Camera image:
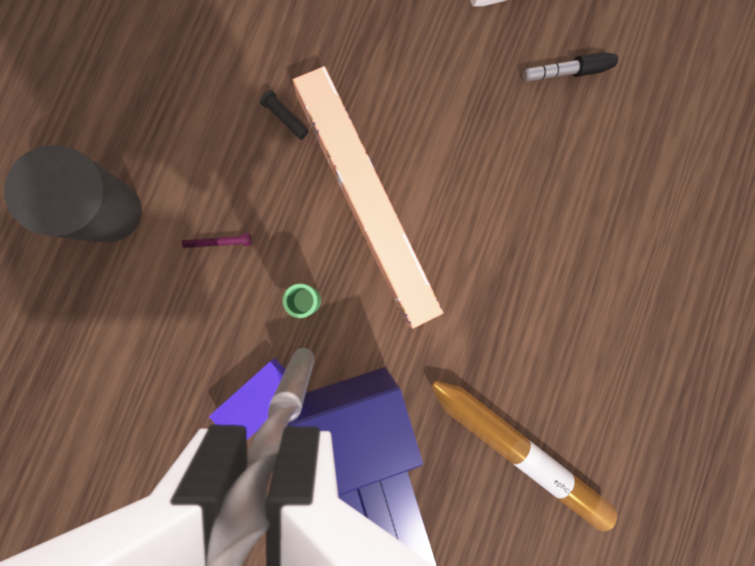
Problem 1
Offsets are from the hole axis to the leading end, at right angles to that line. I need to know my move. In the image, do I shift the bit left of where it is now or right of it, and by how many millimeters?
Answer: Left of it, 2.3 mm

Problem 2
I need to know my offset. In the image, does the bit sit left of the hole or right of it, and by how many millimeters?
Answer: Right of it, 2.3 mm

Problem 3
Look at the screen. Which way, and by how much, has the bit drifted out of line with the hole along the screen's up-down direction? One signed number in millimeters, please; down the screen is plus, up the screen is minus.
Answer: +22.5 mm

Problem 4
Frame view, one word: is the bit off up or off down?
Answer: down

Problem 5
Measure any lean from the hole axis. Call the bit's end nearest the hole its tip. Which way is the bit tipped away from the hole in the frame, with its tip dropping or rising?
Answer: rising

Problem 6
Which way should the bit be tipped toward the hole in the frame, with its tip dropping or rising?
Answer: dropping

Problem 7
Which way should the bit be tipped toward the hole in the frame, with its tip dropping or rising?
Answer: dropping
